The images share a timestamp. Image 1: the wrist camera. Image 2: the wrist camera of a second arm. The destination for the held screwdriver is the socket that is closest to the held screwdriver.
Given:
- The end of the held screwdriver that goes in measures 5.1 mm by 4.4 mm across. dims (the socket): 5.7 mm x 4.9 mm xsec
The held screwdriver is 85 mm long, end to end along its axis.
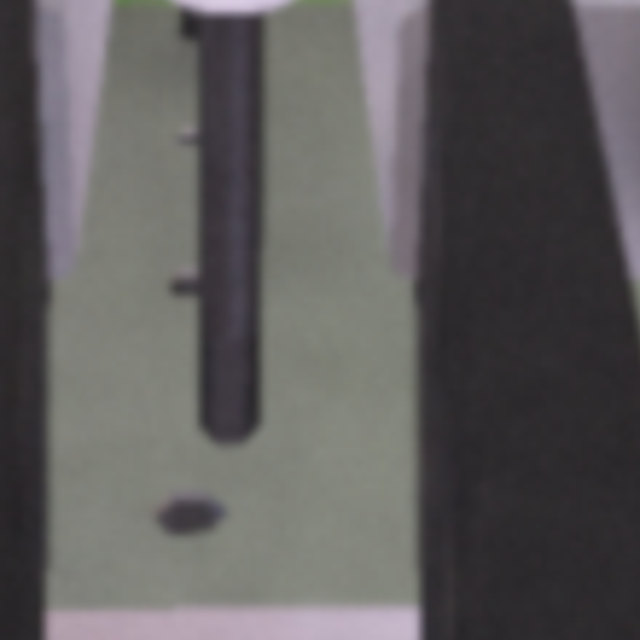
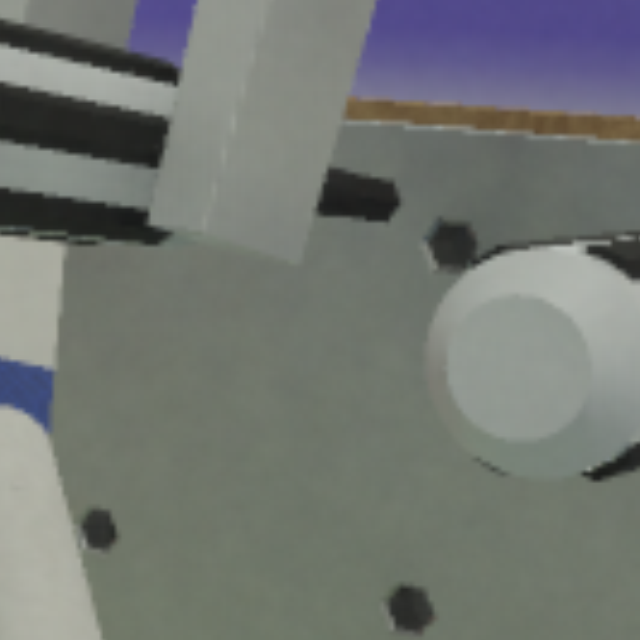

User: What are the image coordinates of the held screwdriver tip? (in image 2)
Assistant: (380, 201)
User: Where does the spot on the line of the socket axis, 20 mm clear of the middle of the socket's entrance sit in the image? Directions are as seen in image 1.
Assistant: (186, 289)
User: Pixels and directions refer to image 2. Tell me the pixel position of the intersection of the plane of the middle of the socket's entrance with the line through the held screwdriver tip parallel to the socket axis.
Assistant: (426, 198)
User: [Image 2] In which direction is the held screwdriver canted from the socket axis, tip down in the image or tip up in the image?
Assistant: Down
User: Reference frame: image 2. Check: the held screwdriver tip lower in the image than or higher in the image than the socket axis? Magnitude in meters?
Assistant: 0.005 m higher
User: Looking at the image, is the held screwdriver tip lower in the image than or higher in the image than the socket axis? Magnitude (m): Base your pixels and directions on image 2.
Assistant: 0.005 m higher
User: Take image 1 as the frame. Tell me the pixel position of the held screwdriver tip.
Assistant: (229, 428)
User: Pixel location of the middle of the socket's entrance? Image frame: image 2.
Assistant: (449, 245)
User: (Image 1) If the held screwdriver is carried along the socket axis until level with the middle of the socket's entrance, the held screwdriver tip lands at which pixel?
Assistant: (229, 547)
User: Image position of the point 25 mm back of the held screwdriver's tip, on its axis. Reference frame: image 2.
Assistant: (261, 179)
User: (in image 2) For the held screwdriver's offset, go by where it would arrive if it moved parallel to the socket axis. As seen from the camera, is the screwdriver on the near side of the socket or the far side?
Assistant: far
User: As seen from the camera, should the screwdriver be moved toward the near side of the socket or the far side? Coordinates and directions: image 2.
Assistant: near
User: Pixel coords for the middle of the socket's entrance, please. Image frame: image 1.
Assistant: (188, 512)
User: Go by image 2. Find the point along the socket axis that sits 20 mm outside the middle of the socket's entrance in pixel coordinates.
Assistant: (361, 254)
